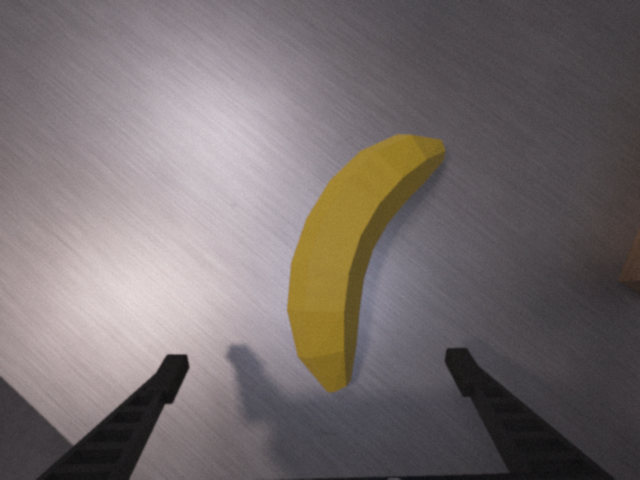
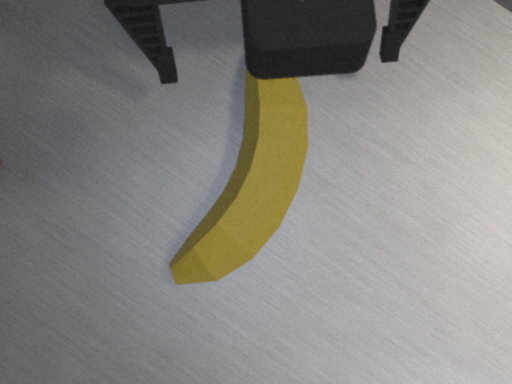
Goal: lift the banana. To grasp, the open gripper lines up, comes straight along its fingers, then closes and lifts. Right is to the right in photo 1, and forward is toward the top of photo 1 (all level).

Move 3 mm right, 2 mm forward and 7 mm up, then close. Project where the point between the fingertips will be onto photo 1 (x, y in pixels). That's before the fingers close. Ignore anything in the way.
(325, 355)

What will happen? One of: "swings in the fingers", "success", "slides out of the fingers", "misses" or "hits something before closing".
misses

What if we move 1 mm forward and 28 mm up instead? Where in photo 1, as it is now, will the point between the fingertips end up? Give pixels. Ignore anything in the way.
(317, 368)
